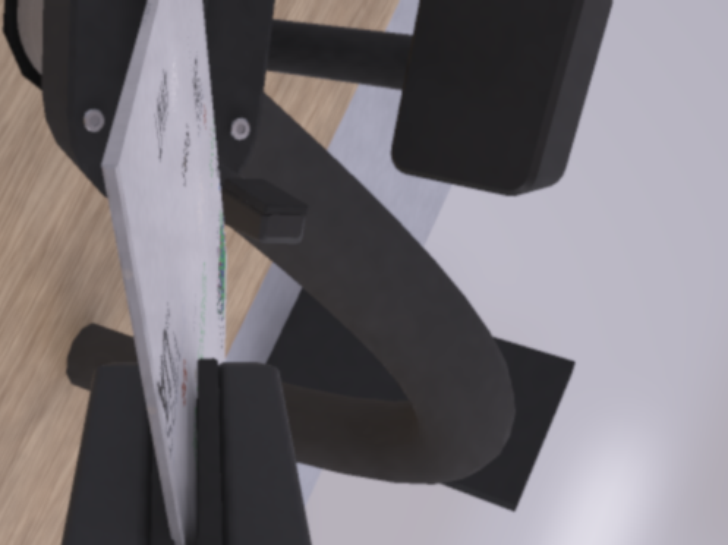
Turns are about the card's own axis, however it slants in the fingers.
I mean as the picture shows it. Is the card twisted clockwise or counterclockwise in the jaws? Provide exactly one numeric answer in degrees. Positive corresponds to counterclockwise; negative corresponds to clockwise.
7

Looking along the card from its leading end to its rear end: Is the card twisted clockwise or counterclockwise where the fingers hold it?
clockwise

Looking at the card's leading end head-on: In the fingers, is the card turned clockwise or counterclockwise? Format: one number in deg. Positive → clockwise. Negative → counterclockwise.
7

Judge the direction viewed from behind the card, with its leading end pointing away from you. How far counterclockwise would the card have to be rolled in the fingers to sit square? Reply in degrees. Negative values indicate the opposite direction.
-7
